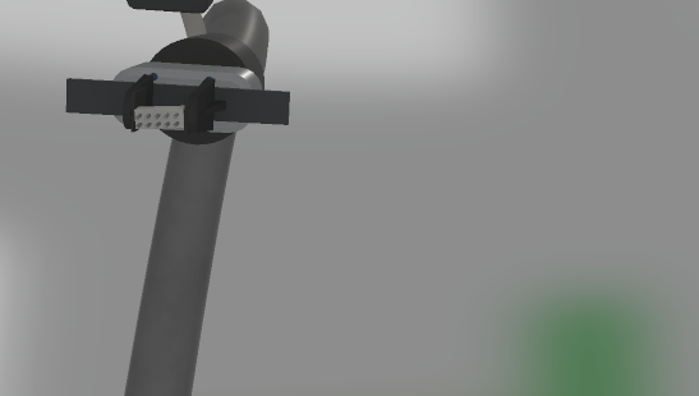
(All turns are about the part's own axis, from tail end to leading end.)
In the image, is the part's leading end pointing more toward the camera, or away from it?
toward
